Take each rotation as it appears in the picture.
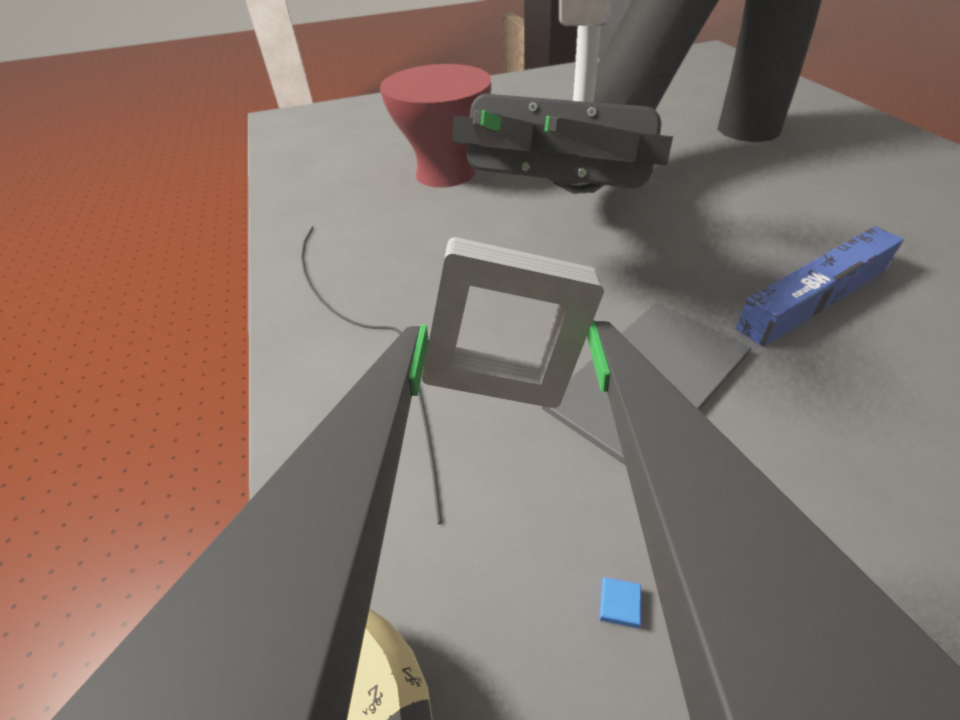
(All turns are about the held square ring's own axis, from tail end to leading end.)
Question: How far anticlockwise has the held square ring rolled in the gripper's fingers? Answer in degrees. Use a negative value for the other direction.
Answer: -15
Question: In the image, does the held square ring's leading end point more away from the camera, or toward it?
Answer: away
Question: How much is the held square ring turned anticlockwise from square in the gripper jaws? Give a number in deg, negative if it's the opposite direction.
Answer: -15
